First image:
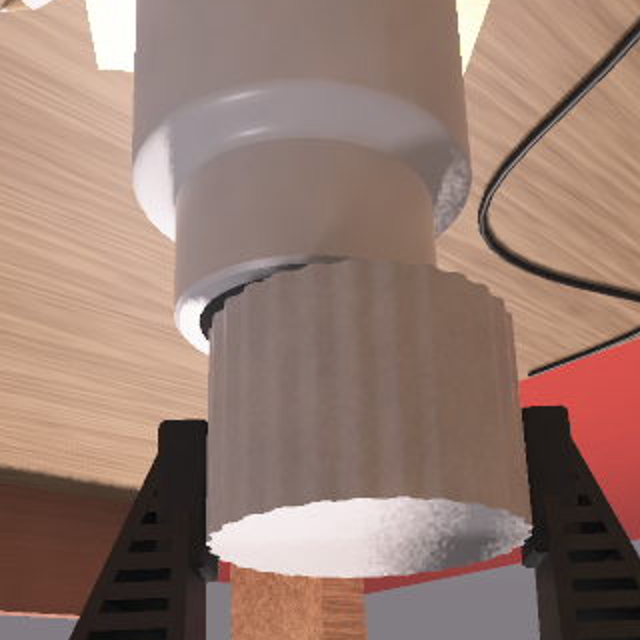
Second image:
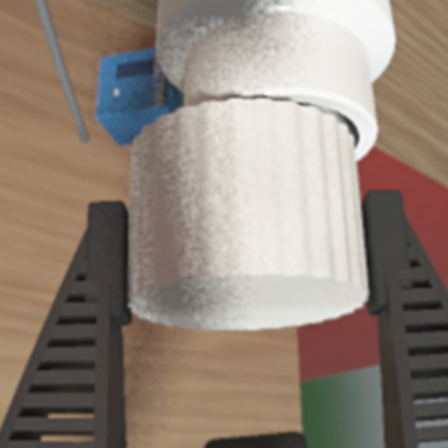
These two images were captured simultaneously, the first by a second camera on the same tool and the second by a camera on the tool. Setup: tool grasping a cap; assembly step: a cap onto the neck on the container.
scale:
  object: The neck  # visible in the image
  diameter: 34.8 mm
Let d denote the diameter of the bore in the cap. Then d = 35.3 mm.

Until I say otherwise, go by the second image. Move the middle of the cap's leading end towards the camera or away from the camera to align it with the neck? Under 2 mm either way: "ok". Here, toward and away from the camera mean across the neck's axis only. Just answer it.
ok
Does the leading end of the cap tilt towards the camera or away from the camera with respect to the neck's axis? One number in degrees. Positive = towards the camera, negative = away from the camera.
+2.2
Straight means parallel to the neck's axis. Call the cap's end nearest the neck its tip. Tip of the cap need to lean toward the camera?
No
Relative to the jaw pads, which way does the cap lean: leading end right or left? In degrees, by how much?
0.0°
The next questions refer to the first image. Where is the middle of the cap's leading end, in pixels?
(362, 339)
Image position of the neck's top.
(309, 326)
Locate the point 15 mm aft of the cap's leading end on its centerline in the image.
(366, 445)
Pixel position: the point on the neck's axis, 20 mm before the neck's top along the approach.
(314, 471)
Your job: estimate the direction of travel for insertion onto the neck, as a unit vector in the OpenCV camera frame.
[-0.06, -0.96, 0.27]
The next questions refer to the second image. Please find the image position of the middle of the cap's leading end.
(242, 153)
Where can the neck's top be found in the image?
(280, 143)
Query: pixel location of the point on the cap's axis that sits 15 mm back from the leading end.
(245, 232)
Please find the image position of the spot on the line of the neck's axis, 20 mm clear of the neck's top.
(286, 247)
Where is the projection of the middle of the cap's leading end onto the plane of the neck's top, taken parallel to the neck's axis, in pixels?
(242, 143)
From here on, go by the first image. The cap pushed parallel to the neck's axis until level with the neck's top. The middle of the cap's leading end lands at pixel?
(361, 325)
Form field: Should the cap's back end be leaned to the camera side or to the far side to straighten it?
The back end should be leaned 2.2° to the far side.
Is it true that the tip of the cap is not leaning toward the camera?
Yes
